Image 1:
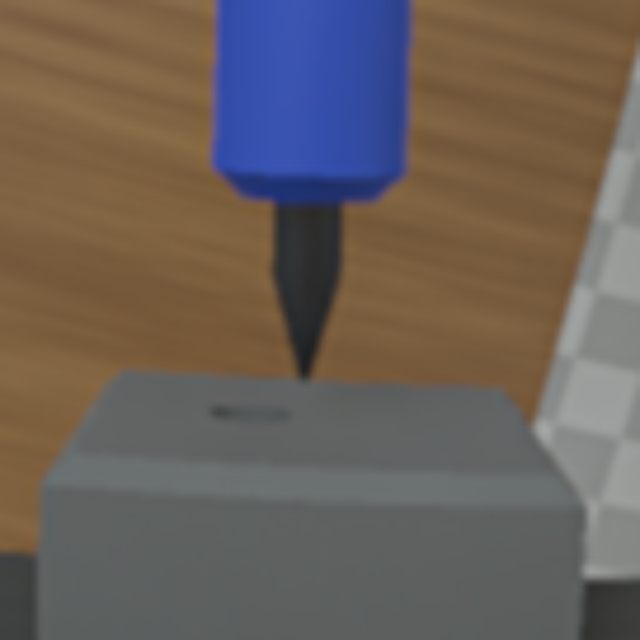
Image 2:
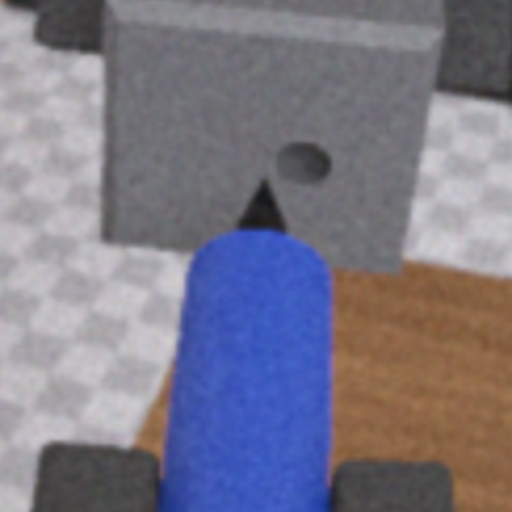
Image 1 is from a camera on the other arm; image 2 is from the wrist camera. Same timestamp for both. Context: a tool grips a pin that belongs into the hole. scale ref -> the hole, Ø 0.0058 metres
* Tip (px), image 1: (304, 380)
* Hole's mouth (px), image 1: (250, 413)
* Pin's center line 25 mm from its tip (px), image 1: (314, 27)
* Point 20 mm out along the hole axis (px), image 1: (263, 131)
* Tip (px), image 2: (265, 180)
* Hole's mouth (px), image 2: (303, 164)
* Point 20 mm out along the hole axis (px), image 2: (293, 303)
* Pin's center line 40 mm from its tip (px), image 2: (244, 499)
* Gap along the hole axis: 2 mm
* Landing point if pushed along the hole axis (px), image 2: (266, 165)
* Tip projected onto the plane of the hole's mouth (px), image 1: (302, 414)
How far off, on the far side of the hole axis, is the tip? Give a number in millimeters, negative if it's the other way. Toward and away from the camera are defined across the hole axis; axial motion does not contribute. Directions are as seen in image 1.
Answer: 1
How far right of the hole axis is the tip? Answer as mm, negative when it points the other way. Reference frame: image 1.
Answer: 4
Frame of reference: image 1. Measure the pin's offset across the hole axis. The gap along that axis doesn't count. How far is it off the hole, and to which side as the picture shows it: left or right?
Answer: 4 mm to the right
